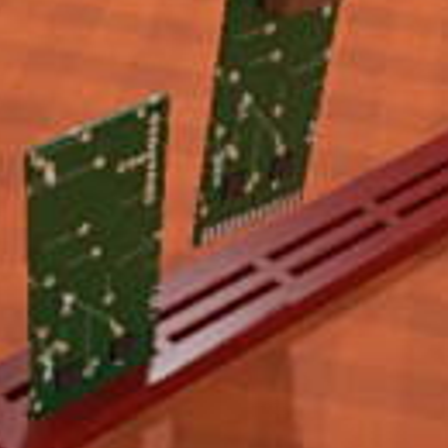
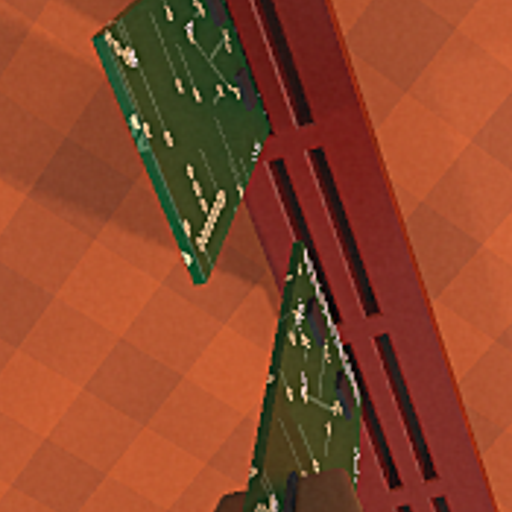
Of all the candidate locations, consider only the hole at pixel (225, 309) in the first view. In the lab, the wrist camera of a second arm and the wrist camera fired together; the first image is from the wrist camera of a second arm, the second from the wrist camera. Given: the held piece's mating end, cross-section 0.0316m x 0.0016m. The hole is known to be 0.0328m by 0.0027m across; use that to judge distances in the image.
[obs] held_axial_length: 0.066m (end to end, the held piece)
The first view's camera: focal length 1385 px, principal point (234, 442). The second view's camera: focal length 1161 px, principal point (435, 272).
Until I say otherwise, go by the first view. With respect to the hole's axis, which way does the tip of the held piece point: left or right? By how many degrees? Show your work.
Tip at (247, 224)
30 mm back along its center line: (269, 96)
If it were straight, that would be at (261, 98)
The difference has a component of 7.3 px right
At about 5.07 px/mm, that's 7.3 / 5.07 = 1.4 mm
Its tail end leans asin(1.4 / 30) = 3° that way, so its tip points left
Final answer: Left, 3°
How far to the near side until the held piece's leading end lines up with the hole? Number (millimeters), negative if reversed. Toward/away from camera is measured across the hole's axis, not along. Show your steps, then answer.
The first view: tip at (247, 224), hole at (225, 309)
The second view: tip at (328, 322), hole at (305, 245)
Let g be the gap along the axis, d the offset away from the first view's camera, and s the offset to the right in the first view
s ≈ 2.7 mm
In the first view it looks 18.3 mm out along the axis: 0.78 g + 0.62 d = 18.3
In the second view it looks 6.7 mm across the axis (right is positive): 0.96 d - 0.29 s = 6.7
Solving: g = 17.3 mm, d = 7.8 mm
Final answer: +7.8
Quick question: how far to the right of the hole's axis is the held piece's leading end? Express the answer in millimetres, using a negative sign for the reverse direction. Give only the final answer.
+2.7
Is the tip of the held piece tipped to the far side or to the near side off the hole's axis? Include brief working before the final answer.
If it were straight, the held piece would be seen about 55° from end-on
It's seen about 58° from end-on
Its tail end leans 58 - 55 = 3° to the far side, so its tip points to the near side
Final answer: Near side
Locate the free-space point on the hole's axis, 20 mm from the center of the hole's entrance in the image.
(233, 233)
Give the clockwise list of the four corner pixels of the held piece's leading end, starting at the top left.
(190, 245), (295, 201), (301, 205), (196, 249)
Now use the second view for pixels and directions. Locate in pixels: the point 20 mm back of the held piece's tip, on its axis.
(321, 391)
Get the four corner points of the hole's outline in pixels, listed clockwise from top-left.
(266, 163), (281, 158), (342, 323), (327, 327)
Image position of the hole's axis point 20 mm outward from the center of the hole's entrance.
(293, 295)
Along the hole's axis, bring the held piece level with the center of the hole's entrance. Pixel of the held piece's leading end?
(336, 279)
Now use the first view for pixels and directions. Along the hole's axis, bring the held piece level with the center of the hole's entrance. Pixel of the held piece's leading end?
(240, 289)
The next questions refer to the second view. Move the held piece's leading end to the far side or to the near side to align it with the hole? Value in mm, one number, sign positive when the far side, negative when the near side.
-5.1
